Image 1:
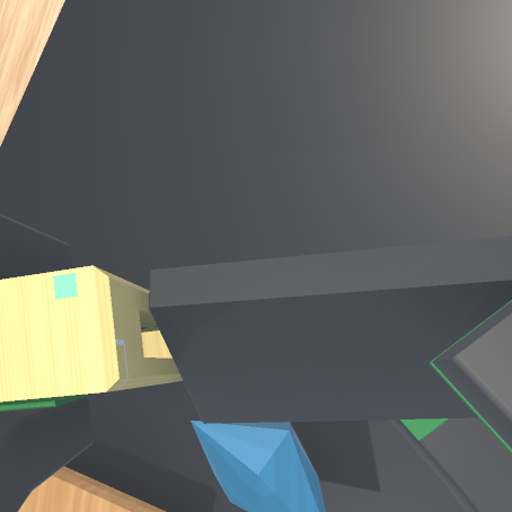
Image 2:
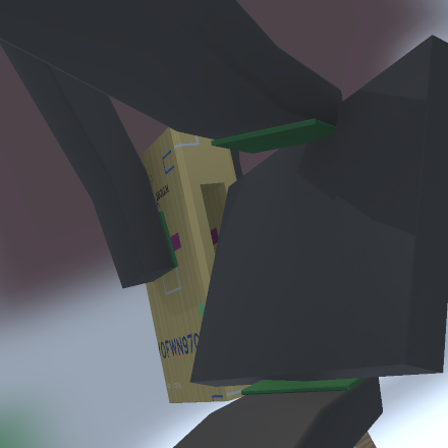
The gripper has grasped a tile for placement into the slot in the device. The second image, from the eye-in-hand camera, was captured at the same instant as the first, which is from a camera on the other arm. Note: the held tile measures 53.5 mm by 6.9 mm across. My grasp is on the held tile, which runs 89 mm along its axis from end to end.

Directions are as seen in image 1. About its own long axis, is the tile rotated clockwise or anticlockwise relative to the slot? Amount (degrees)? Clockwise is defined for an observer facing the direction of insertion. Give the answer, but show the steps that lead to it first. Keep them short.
Across its tip, its midline runs from (180, 375) to (180, 342)
Matched to the slot, that would run from (181, 376) to (179, 340)
So it's rolled about 24° clockwise
Answer: Clockwise, 24°

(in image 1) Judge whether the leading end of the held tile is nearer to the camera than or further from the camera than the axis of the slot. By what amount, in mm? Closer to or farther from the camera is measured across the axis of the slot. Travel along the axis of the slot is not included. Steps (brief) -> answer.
Image 1: tip at (180, 358), slot at (173, 338)
Image 2: tip at (222, 282), slot at (233, 278)
Let g be the gap along the axis, d the offset away from image 1's camera, and s the offset downward in image 1
s ≈ 3.8 mm
In image 1 it looks 0.9 mm out along the axis: 0.98 g + 0.17 d = 0.9
In image 2 it looks -0.1 mm across the axis (down is positive): 0.99 d - 0.13 s = -0.1
Solving: g = 0.8 mm, d = 0.4 mm
Answer: Further, 0.4 mm

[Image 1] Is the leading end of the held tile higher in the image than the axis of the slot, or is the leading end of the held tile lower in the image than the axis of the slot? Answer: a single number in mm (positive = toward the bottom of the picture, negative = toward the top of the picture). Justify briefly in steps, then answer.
Tip at (180, 358), slot at (173, 338)
Gap along the axis ≈ 0.8 mm
Pushed straight in, it lands at (176, 359)
Its miss has a component of 20.2 px toward the bottom of the picture
Scale that way ≈ 5.31 px/mm
Offset = 20.2 / 5.31 = 3.8 mm
Answer: 3.8

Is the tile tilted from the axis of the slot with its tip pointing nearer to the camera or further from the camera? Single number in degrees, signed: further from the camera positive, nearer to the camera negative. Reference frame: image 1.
0

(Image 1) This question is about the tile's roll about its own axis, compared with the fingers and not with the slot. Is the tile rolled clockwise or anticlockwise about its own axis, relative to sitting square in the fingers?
Clockwise
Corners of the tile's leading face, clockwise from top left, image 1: (149, 269), (202, 394), (203, 423), (148, 307)
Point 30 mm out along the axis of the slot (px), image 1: (342, 319)
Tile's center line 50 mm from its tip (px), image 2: (312, 243)
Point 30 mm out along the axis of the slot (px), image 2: (287, 257)
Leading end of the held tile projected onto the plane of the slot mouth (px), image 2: (220, 283)
